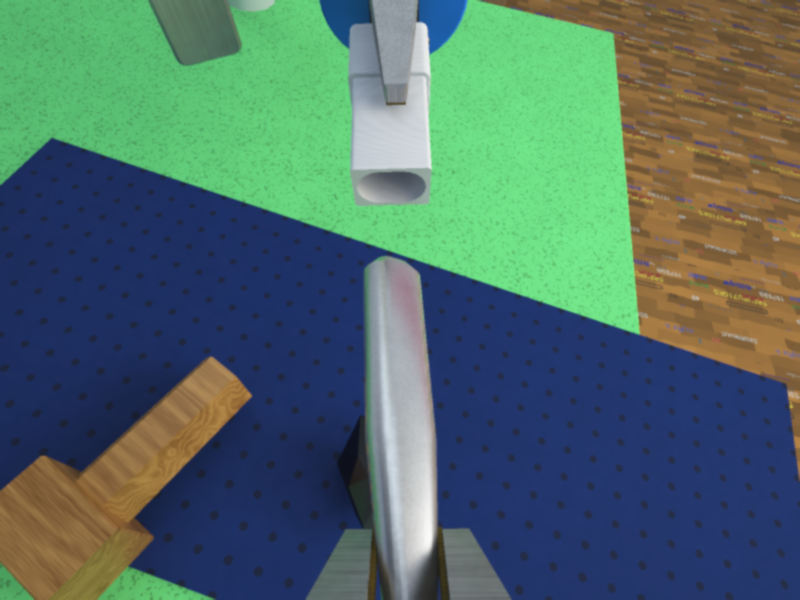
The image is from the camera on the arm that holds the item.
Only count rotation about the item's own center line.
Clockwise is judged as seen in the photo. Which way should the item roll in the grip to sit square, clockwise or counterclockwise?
counterclockwise
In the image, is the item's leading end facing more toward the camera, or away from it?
away
